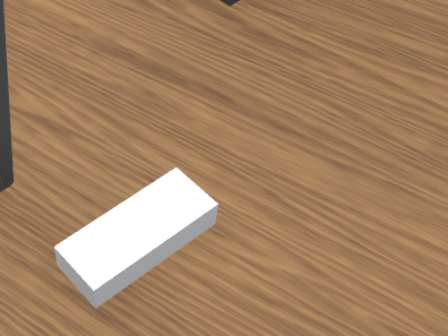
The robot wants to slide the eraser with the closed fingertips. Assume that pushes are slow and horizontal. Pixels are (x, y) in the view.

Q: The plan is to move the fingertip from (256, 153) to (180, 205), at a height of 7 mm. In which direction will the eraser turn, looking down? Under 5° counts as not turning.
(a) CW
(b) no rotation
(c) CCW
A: b
